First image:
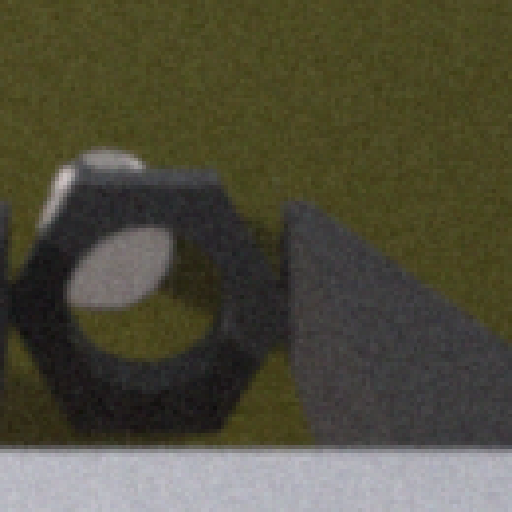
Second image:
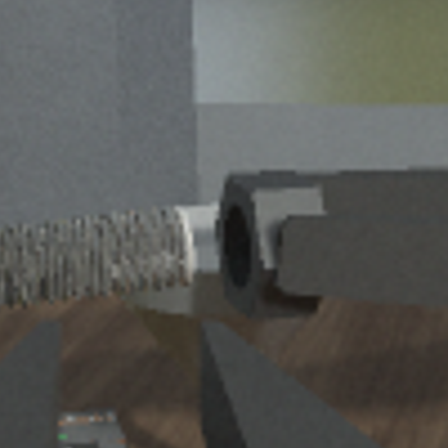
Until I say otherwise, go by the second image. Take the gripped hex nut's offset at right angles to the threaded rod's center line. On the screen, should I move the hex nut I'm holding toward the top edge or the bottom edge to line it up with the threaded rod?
top
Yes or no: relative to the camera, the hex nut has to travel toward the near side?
Yes
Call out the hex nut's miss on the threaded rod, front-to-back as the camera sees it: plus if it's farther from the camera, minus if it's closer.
+5 mm
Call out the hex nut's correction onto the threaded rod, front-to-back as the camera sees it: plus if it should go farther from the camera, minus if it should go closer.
-5 mm
